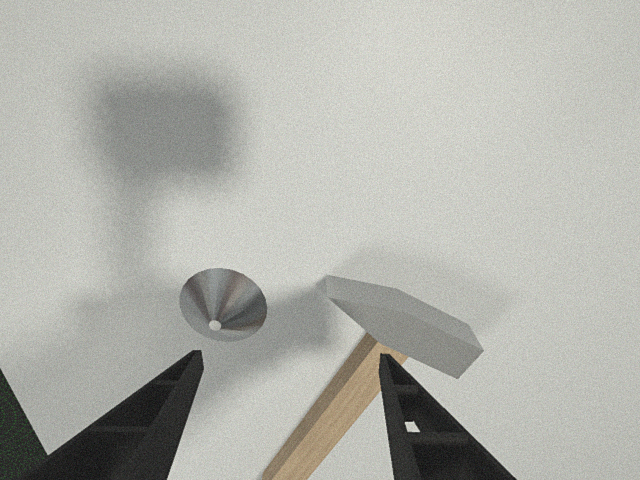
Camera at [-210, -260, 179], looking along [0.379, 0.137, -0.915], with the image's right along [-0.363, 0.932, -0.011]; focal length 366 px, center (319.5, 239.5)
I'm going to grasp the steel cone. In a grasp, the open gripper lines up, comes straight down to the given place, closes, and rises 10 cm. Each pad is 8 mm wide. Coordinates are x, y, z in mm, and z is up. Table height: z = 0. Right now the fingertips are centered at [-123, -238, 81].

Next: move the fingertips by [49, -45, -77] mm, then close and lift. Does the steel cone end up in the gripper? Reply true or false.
false

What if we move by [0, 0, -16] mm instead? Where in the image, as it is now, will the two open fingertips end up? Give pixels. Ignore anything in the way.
[215, 331] and [373, 333]

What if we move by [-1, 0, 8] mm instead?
[196, 374] and [383, 377]
